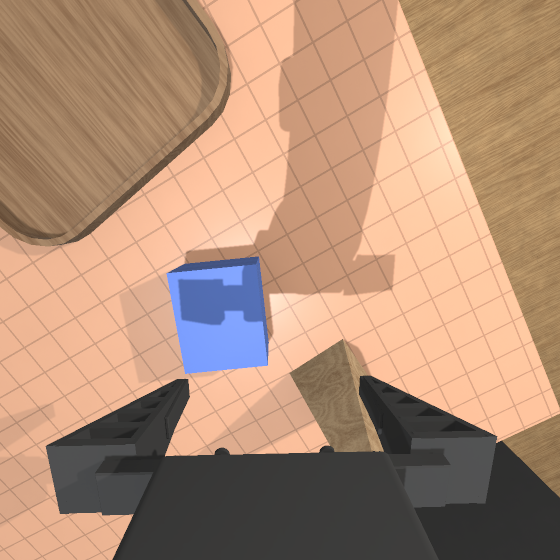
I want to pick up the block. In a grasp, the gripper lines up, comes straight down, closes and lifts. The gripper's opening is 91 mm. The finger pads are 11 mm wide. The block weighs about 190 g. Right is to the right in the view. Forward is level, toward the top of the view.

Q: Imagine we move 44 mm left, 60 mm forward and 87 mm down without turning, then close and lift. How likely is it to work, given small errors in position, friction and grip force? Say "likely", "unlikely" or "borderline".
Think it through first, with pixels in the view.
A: Open fingertips: [158, 254] and [276, 253]
Their height above the table: 21 mm
Way in: clear.
The fingers overlap it by 21 mm from their tips.
They meet a corner or a slope.
That's too steep for friction to hold.
Answer: unlikely
